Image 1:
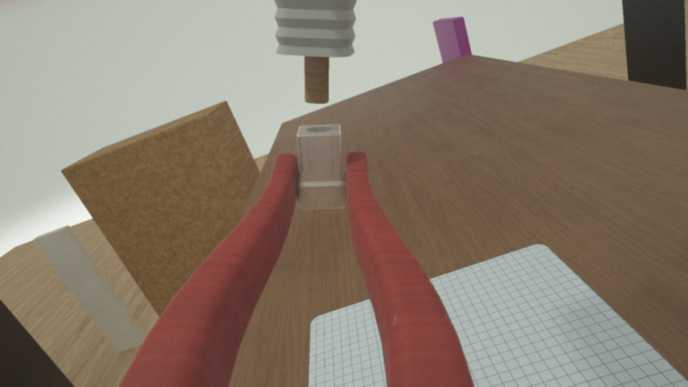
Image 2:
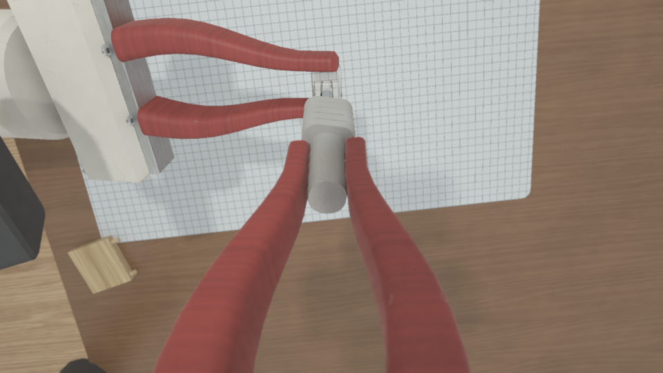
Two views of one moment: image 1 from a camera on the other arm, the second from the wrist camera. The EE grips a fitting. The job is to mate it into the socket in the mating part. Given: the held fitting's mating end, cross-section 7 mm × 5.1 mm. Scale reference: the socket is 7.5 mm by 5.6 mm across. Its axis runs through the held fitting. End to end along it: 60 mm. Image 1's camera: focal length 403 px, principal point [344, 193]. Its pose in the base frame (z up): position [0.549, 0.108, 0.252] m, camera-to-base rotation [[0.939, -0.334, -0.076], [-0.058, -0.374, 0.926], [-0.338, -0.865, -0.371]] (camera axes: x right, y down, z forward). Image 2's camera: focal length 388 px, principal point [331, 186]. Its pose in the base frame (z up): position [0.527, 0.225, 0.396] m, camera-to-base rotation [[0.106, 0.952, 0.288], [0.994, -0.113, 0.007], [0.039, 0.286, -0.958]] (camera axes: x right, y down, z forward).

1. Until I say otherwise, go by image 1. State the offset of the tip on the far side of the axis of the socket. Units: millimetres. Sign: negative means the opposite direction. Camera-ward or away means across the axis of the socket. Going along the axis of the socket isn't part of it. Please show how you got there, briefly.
Image 1: tip at [316, 101], socket at [319, 129]
Image 2: tip at [326, 105], socket at [326, 98]
Let g be the gap along the axis, d the offset away from image 1's camera, and s the offset to the right in image 1
s ≈ -0.2 mm
In image 1 it looks 7.9 mm out along the axis: 0.96 g + 0.28 d = 7.9
In image 2 it looks -0.1 mm across the axis (right is positive): 0.99 d + 0.11 s = -0.1
Solving: g = 8.3 mm, d = -0.1 mm
Answer: -0.1
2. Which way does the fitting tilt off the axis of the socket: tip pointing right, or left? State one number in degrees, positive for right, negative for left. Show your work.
Tip at [316, 101]
20 mm back along its center line: [316, 27]
If it were straight, that would be at [312, 27]
The difference has a component of 4.2 px right
At about 3.7 px/mm, that's 4.2 / 3.7 = 1.1 mm
Its tail end leans asin(1.1 / 20) = 3° that way, so its tip points left
Answer: -3
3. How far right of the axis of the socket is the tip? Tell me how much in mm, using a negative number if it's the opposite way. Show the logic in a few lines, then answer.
Tip at [316, 101], socket at [319, 129]
Gap along the axis ≈ 8.3 mm
Pushed straight in, it lands at [318, 129]
Its miss has a component of 0.8 px left
Scale that way ≈ 3.33 px/mm
Offset = 0.8 / 3.33 = 0.2 mm
Answer: -0.2
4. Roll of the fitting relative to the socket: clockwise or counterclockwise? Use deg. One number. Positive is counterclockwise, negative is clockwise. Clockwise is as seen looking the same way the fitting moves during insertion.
-10
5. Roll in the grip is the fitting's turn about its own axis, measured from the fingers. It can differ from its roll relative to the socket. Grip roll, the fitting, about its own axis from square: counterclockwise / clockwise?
Clockwise
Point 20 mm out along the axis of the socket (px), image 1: [315, 59]
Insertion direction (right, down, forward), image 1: [0.03, 0.90, 0.43]
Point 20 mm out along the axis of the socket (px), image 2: [326, 118]
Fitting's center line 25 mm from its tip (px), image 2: [326, 136]
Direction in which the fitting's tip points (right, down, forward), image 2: [-0.01, -0.62, 0.79]
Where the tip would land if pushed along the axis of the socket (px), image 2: [326, 97]
